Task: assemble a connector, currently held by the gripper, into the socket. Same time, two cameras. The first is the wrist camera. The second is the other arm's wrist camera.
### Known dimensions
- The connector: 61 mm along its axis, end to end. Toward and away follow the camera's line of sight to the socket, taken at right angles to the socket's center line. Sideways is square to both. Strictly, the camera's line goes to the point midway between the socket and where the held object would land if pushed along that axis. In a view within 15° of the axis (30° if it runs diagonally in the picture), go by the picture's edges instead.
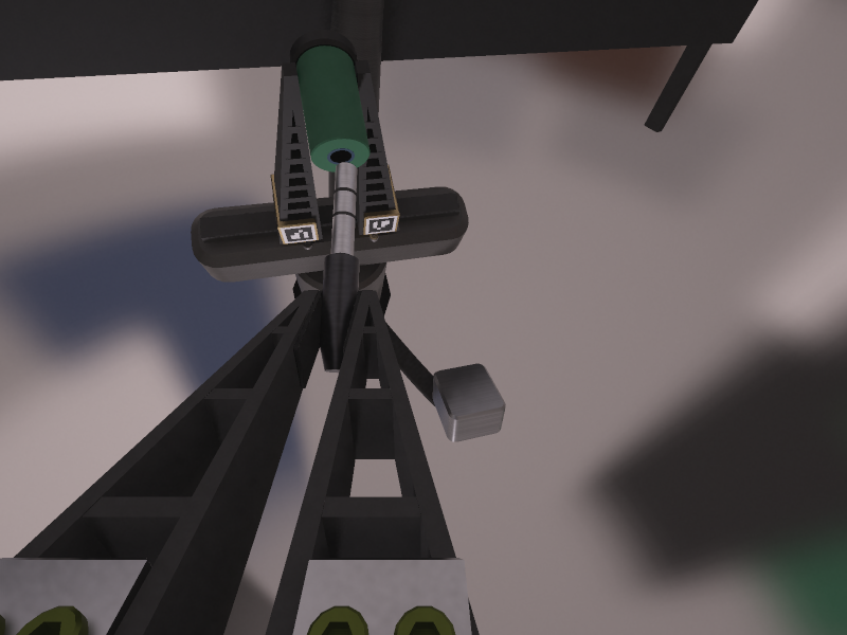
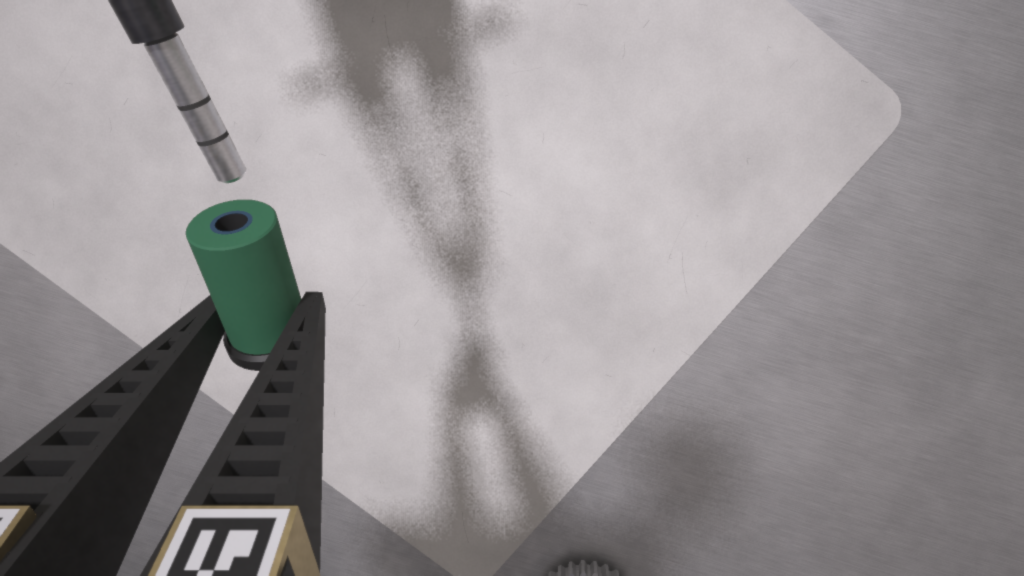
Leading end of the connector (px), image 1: [346, 166]
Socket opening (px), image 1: [341, 156]
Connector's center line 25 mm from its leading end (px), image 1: [342, 244]
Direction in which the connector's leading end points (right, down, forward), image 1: [0.00, -0.97, 0.24]
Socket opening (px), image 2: [231, 222]
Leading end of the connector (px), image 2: [233, 178]
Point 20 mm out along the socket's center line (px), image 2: [201, 136]
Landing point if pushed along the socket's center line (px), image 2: [243, 206]
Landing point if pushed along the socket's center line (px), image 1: [342, 144]

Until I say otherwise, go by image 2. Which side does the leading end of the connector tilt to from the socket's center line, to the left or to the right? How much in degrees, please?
9° right

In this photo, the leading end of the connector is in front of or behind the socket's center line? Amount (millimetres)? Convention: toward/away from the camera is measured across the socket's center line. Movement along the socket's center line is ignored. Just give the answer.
5 mm behind

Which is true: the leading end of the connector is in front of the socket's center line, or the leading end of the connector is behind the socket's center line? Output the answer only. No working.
Behind

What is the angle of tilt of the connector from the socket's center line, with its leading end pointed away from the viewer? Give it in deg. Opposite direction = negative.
-8
